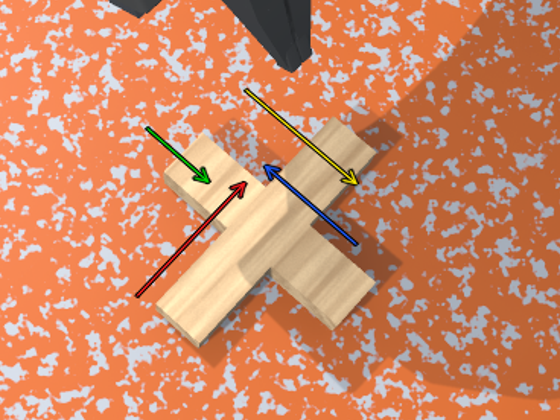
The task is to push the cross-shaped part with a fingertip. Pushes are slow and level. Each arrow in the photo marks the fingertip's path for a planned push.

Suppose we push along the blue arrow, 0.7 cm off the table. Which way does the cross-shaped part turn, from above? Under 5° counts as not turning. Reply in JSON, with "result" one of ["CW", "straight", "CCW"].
{"result": "CCW"}
